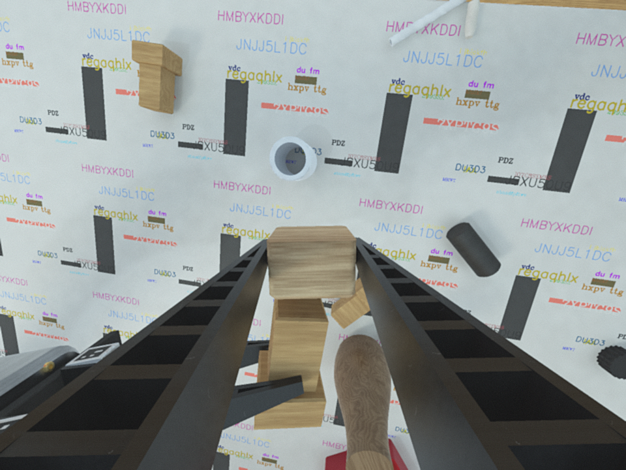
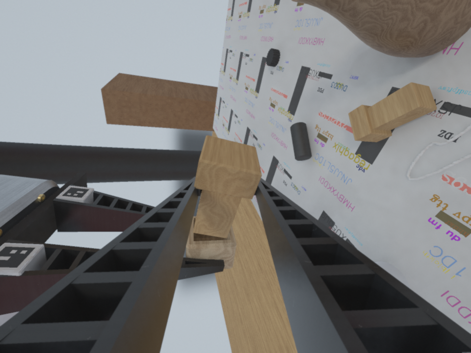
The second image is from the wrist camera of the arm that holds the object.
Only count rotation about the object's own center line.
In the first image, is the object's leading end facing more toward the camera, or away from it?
Toward

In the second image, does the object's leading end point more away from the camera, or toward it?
Away

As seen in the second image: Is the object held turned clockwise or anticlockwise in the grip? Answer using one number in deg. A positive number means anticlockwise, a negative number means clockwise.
-1.8
